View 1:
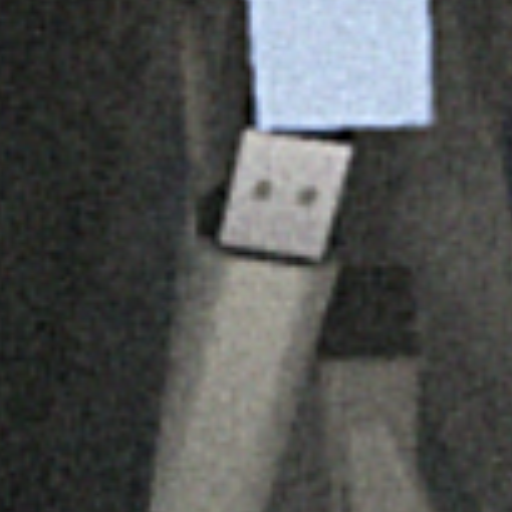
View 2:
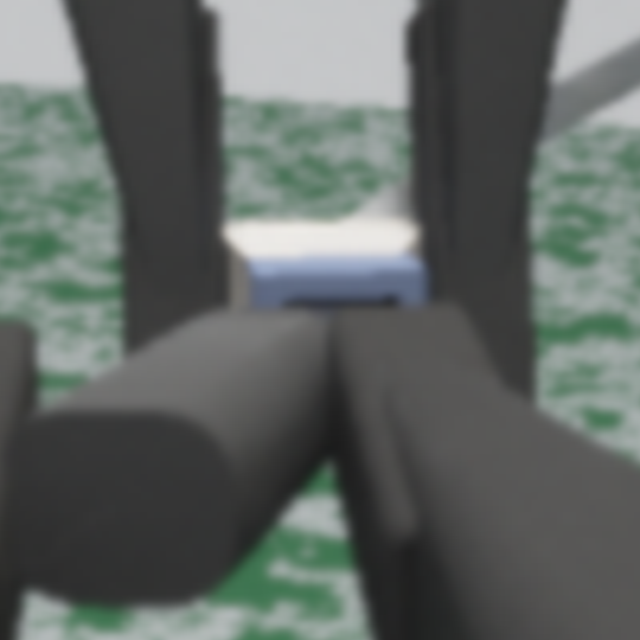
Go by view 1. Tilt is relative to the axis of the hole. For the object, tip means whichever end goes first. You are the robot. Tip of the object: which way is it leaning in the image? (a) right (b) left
a

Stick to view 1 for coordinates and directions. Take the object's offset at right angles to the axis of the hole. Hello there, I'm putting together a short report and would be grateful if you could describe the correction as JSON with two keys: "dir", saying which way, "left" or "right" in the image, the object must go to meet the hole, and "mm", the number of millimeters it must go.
{"dir": "right", "mm": 3}

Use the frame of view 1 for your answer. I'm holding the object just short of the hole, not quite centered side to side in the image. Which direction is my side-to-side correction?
Rightward.

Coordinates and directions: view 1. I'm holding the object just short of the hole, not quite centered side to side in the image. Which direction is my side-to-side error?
Leftward.
